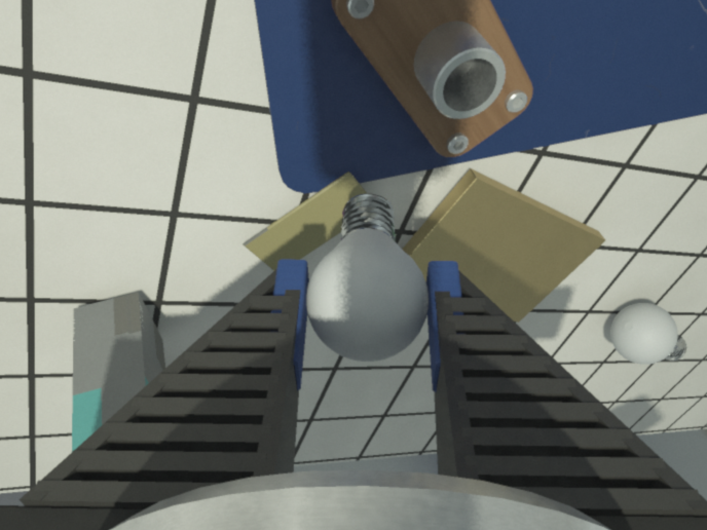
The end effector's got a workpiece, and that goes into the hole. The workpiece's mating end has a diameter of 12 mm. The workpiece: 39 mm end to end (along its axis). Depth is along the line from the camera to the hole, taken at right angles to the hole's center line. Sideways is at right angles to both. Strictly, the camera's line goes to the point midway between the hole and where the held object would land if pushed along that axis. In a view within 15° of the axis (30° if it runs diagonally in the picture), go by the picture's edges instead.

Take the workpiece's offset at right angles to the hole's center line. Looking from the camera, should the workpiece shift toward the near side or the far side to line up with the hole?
Near side

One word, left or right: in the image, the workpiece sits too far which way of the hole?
left

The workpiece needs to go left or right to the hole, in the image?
Right

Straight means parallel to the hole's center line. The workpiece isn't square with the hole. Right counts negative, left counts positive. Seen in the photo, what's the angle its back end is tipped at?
15°

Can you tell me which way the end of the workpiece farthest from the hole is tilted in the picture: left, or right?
Left
